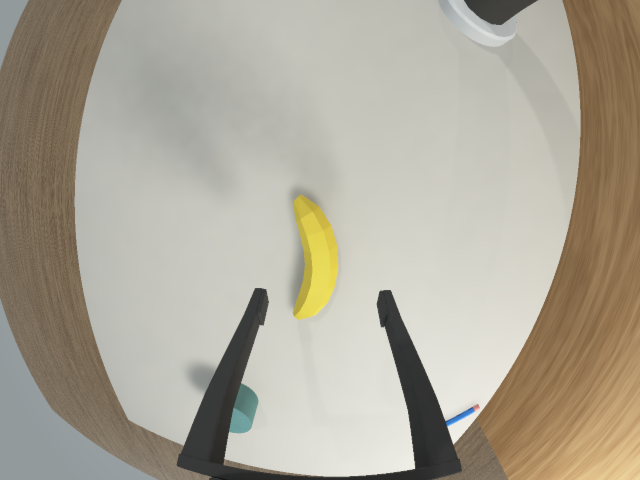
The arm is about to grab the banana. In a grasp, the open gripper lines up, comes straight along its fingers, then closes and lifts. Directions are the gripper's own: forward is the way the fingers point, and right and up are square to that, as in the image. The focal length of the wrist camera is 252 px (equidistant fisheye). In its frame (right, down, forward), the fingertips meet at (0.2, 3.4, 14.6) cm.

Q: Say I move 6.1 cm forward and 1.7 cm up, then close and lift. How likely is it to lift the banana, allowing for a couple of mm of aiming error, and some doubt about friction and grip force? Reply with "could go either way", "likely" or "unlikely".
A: could go either way
